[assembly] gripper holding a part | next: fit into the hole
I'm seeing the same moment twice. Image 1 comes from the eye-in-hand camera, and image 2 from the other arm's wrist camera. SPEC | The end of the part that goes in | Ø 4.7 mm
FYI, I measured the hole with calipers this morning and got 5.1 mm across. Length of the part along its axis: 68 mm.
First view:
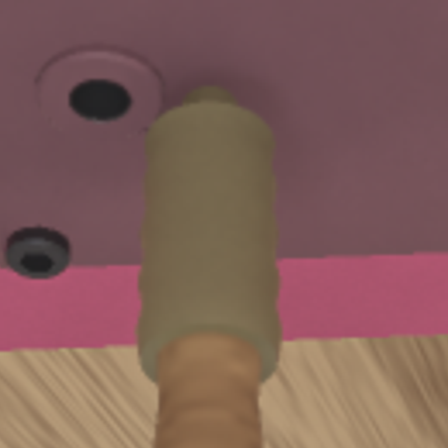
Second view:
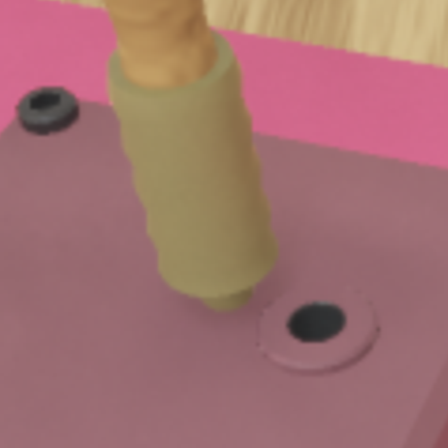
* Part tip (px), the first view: (209, 104)
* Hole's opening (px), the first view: (100, 100)
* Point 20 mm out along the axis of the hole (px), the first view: (85, 298)
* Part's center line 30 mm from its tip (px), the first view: (208, 423)
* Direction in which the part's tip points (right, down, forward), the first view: [0.00, -0.72, 0.70]
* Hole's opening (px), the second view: (316, 322)
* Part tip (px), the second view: (228, 294)
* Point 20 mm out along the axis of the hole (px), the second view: (280, 141)
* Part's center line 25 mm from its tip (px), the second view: (170, 60)
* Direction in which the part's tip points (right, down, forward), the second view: [0.04, 0.64, 0.77]
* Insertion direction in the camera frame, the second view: [0.04, 0.64, 0.77]
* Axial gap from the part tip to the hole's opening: 0 mm
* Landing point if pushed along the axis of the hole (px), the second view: (228, 295)
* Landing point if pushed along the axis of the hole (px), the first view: (209, 102)

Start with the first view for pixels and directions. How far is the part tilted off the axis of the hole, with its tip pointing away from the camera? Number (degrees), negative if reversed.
0

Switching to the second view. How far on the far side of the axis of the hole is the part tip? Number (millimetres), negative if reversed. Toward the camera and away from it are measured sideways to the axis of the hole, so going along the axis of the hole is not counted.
6

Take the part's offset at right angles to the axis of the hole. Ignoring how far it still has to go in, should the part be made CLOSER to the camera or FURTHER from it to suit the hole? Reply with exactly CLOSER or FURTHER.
CLOSER
